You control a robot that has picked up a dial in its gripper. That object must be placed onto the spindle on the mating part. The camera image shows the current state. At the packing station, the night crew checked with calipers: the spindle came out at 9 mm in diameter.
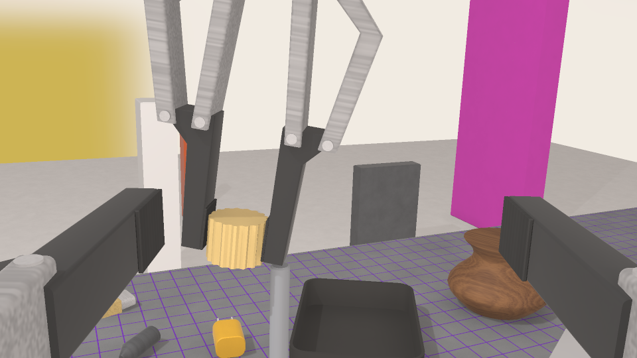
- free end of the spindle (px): (280, 264)
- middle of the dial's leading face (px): (235, 257)
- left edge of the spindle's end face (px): (272, 265)
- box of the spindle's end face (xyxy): [272, 261, 288, 268]
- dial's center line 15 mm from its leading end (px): (238, 226)
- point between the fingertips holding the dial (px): (235, 249)
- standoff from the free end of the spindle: 2 mm
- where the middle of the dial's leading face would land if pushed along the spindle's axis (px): (235, 261)
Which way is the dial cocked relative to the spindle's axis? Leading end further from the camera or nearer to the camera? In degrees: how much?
0 degrees
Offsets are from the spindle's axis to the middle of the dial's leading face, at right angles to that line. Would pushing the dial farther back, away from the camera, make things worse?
Yes
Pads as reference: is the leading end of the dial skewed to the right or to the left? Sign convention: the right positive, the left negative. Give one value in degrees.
+3
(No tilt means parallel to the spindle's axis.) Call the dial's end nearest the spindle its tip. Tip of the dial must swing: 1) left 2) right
2
